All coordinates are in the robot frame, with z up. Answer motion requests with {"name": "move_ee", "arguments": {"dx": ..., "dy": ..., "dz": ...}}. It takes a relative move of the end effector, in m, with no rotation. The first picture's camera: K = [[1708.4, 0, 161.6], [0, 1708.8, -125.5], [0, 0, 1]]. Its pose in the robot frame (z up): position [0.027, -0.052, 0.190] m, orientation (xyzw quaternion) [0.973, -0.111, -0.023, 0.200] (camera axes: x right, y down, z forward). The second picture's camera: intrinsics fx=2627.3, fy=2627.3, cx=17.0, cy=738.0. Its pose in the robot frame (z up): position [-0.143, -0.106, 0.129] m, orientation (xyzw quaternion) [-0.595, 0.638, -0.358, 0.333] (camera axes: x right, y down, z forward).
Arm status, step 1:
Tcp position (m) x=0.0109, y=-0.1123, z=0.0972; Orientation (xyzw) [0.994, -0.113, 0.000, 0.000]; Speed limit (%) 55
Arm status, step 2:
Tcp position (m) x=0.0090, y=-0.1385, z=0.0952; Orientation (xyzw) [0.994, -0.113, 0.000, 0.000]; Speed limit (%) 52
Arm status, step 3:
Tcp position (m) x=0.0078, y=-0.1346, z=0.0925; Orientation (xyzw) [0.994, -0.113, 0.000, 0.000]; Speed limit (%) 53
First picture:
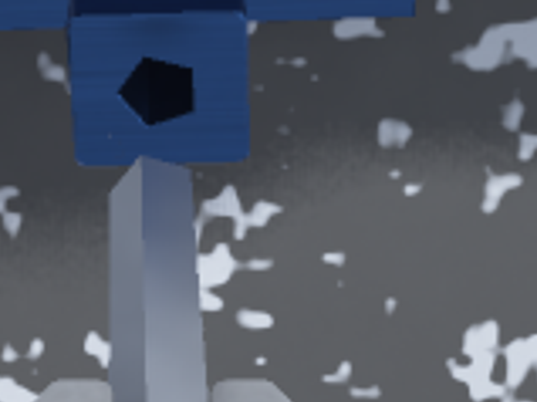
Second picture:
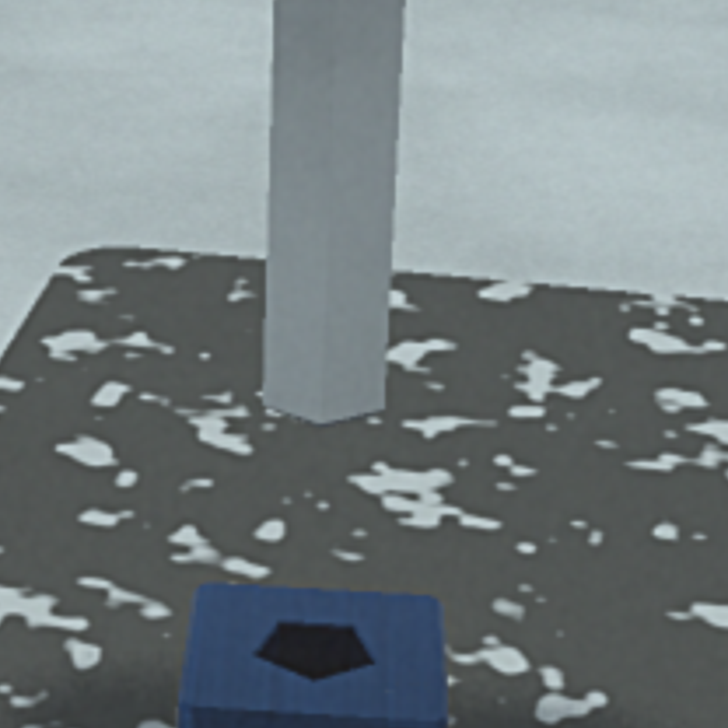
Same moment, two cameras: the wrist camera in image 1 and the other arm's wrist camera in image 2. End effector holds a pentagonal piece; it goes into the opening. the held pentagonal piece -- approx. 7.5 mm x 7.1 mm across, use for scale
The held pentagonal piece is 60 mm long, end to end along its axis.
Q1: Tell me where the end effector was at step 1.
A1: x=0.0109, y=-0.1123, z=0.0972

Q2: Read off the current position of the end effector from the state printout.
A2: x=0.0078, y=-0.1346, z=0.0925

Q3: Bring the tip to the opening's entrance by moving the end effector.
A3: {"name": "move_ee", "arguments": {"dx": 0.0003, "dy": -0.0006, "dz": -0.0176}}

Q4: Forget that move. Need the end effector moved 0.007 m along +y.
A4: {"name": "move_ee", "arguments": {"dx": 0.0000, "dy": 0.0070, "dz": 0.0000}}
